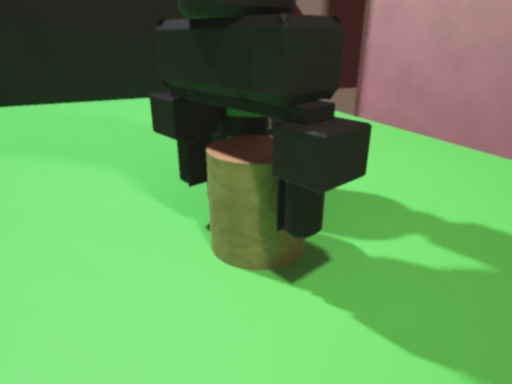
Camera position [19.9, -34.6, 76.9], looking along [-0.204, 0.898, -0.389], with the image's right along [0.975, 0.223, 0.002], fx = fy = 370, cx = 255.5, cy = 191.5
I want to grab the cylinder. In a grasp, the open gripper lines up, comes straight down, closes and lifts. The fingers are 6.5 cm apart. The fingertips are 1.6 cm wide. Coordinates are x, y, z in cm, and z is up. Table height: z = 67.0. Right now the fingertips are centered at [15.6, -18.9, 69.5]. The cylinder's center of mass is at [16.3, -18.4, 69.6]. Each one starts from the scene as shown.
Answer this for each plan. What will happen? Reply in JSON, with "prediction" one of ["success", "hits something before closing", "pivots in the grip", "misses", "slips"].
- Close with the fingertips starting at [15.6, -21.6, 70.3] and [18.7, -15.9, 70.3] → {"prediction": "success"}
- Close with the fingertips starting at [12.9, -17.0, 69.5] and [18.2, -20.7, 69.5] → {"prediction": "success"}
